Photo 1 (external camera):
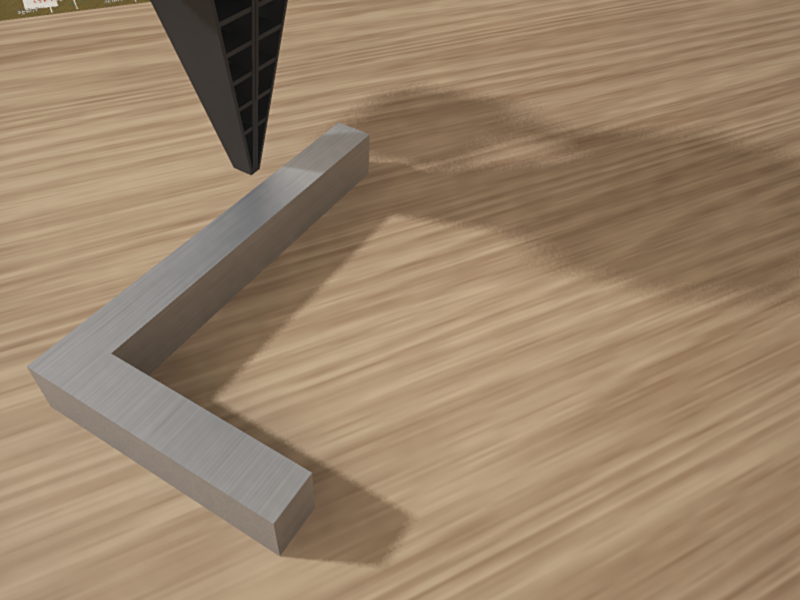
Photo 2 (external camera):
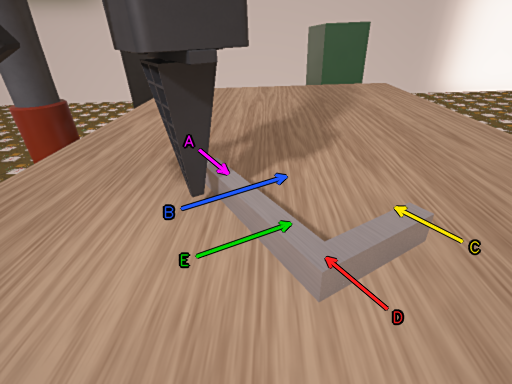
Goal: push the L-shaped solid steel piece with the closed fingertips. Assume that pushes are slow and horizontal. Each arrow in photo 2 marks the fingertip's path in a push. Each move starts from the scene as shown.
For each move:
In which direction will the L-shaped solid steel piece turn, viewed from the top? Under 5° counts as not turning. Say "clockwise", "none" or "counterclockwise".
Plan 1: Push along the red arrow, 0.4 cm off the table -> none
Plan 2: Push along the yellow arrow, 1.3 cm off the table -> counterclockwise
